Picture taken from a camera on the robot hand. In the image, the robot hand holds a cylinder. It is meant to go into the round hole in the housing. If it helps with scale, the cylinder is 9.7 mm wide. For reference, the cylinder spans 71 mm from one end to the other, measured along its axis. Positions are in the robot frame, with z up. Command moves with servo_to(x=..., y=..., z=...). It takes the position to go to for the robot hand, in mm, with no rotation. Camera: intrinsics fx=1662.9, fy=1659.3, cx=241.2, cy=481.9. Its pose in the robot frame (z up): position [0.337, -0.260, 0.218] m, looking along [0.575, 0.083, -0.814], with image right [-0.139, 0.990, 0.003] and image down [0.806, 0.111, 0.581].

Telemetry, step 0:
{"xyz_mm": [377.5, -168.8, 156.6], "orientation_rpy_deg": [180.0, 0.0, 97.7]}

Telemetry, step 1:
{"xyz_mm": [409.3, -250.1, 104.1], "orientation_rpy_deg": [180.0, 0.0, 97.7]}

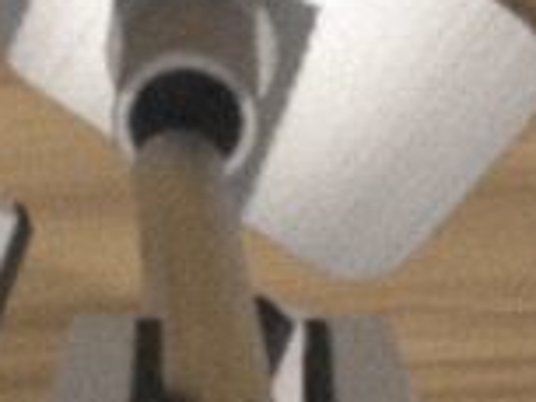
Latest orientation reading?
[180.0, 0.0, 97.7]

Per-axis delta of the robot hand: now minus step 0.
[31.8, -81.3, -52.5]

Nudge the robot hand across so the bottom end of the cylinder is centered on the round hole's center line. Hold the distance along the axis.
servo_to(x=405.5, y=-249.9, z=104.1)
